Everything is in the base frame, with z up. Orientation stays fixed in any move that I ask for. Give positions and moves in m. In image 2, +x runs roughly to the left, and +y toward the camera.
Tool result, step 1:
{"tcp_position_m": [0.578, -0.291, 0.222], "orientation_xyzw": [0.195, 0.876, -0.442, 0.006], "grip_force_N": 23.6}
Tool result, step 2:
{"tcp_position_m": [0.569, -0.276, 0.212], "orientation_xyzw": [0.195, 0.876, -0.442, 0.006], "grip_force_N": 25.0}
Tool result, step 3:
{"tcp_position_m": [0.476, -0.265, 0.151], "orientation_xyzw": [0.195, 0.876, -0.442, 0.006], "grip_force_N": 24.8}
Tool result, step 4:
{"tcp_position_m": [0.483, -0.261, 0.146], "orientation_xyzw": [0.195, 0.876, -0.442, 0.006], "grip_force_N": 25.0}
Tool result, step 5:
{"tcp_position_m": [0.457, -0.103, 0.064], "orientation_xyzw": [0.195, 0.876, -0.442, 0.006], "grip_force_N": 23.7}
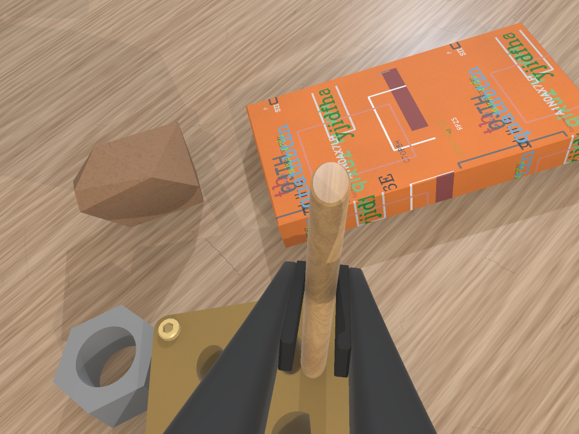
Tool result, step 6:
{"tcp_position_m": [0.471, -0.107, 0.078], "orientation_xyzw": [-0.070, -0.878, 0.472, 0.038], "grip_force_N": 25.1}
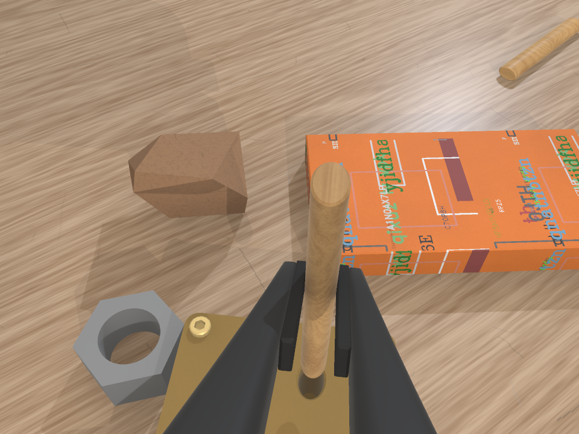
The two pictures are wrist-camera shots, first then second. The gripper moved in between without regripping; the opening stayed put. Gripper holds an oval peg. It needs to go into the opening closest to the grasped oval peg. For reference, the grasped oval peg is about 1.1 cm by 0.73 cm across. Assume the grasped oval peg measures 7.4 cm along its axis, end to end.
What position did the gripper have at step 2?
[0.569, -0.276, 0.212]
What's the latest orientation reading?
[-0.070, -0.878, 0.472, 0.038]
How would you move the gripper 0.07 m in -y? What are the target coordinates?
[0.471, -0.177, 0.078]
